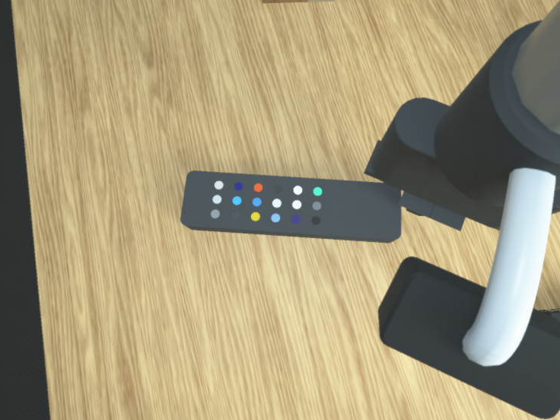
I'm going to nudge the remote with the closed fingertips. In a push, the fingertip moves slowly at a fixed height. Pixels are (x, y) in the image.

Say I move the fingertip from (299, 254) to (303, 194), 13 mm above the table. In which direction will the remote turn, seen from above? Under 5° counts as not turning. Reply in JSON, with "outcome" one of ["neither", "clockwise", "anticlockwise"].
{"outcome": "anticlockwise"}
